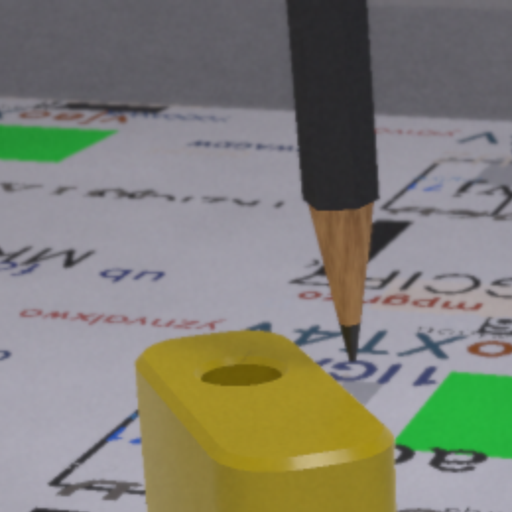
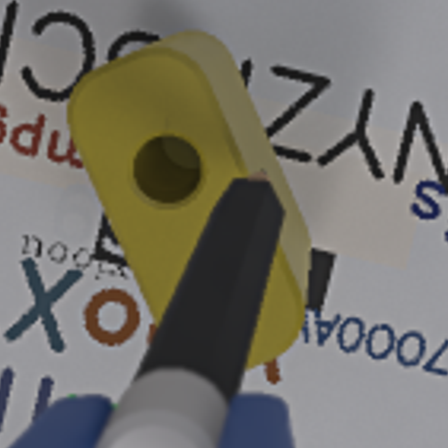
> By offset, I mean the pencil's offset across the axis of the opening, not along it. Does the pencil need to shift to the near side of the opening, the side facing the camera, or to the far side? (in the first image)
far

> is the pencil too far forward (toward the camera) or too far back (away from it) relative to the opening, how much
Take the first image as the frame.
too far forward, 1.8 mm

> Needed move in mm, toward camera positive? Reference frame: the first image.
-1.8 mm

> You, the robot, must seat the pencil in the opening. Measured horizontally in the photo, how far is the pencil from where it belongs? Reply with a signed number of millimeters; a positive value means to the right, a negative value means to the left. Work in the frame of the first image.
+15.4 mm

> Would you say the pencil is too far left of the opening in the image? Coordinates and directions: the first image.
No

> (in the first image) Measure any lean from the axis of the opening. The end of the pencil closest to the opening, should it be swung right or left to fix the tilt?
It should be swung left.

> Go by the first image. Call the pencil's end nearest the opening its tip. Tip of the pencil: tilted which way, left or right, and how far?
2° to the right

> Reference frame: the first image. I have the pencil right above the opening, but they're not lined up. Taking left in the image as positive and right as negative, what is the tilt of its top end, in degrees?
2°

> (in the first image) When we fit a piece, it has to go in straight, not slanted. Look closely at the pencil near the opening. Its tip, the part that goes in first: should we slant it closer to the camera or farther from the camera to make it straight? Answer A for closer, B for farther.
A
